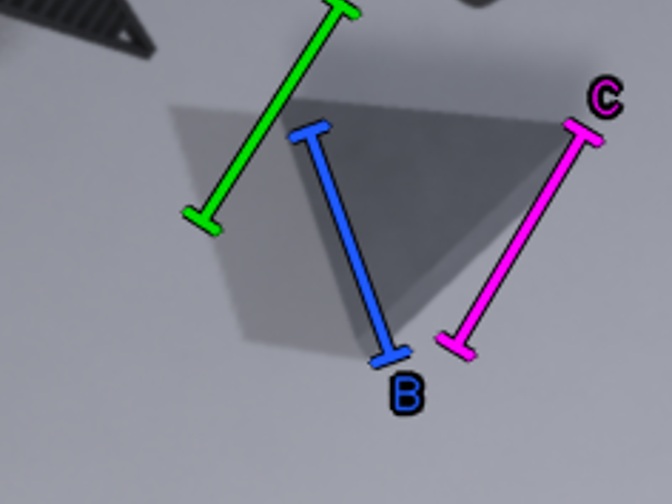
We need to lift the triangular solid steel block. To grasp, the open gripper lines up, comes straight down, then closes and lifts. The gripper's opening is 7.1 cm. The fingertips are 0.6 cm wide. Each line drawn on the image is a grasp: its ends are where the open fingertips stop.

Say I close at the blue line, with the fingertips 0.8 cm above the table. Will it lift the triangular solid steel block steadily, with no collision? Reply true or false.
false
